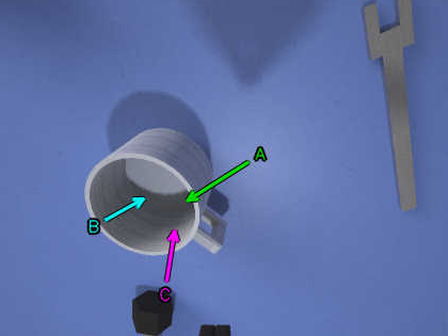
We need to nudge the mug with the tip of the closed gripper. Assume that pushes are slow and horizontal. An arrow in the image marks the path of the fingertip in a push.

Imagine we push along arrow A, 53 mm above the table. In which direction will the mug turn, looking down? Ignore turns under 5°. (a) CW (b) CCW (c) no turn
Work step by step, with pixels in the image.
The push goes from (247, 162) to (188, 200).
In the image, it goes mostly left.
The center of mass is at (165, 190). Projected to the push's height, it's at (158, 200).
The push's line passes below the center of mass.
Pushing left, below the center of mass, turns it clockwise.
Answer: a
